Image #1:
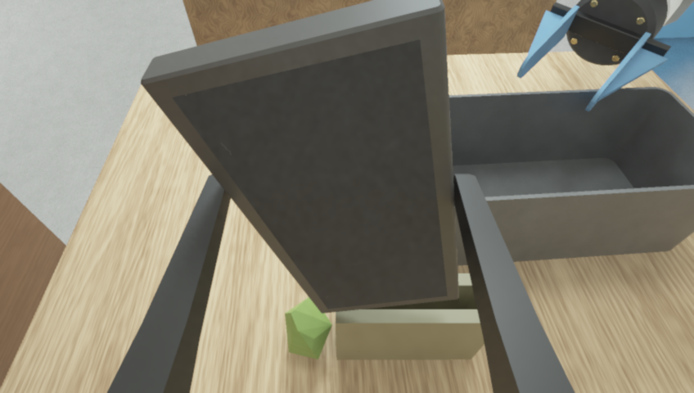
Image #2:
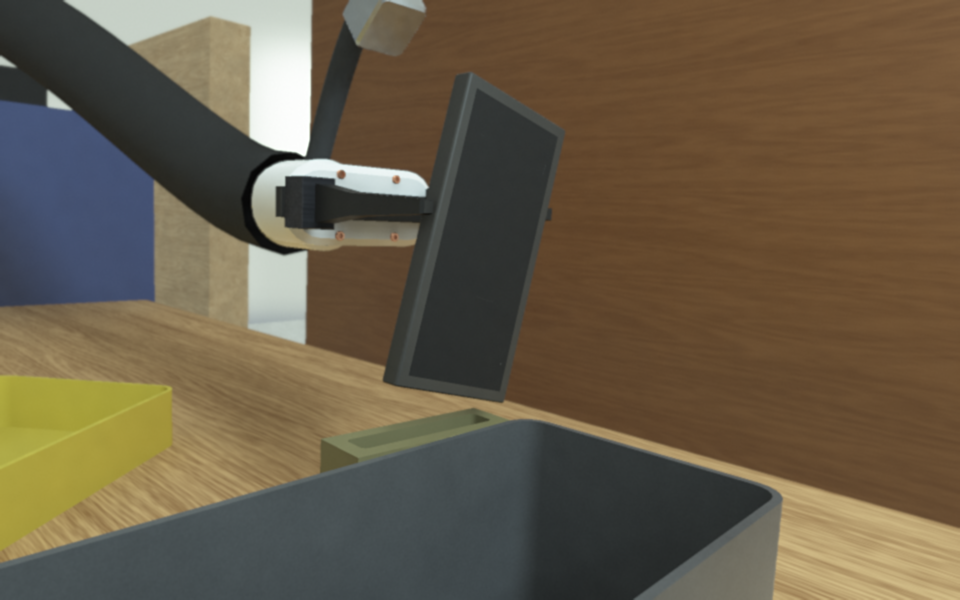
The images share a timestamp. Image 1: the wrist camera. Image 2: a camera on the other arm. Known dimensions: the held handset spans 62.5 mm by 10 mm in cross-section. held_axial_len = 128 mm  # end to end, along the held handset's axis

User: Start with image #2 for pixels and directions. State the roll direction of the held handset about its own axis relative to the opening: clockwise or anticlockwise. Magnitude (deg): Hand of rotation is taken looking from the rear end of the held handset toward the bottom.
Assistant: 0 degrees
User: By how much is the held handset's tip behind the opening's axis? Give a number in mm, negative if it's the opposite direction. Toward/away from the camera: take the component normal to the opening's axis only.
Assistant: 13.8
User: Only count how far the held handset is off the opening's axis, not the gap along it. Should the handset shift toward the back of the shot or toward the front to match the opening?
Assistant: Toward the front
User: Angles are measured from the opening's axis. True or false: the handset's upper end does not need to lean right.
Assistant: true
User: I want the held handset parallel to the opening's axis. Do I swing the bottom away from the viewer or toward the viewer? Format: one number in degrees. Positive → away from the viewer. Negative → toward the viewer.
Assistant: 10
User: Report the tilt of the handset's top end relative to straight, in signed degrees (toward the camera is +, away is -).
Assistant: -10°
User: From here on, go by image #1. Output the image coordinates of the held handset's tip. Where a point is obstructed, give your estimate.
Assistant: (386, 296)
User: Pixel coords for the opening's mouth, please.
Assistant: (416, 297)
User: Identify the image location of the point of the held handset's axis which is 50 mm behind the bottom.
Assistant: (363, 238)
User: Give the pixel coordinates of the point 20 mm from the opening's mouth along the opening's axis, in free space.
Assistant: (422, 277)
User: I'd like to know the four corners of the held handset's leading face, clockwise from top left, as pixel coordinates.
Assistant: (322, 295), (454, 279), (457, 298), (322, 312)
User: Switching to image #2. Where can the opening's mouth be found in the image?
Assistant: (423, 429)
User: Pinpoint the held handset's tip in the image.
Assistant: (446, 393)
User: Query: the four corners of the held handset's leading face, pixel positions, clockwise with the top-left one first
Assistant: (382, 382), (489, 399), (502, 403), (395, 386)
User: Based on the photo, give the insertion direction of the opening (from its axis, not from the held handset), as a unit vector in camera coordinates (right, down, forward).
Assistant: [-0.05, 0.99, 0.12]
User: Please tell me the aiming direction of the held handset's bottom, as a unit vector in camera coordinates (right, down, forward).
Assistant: [-0.23, 0.97, -0.07]
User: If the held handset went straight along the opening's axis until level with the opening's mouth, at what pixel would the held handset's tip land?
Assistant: (445, 420)
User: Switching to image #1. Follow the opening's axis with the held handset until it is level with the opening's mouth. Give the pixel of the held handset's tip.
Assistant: (384, 307)
